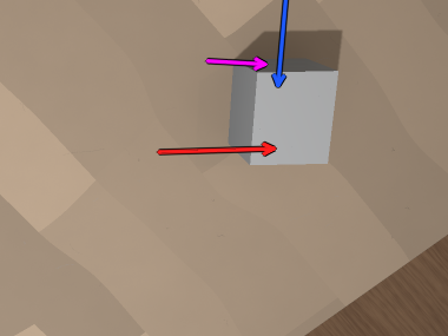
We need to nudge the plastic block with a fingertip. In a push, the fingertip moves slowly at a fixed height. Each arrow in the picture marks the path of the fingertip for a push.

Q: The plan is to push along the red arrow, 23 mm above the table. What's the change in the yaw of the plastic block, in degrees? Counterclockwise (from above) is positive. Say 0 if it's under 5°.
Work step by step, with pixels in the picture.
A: The push goes from (159, 152) to (273, 148).
In the picture, it goes mostly right.
The center of mass is at (278, 109).
The push's line passes below the center of mass.
Pushing right, below the center of mass, turns it counterclockwise.
Answer: 30
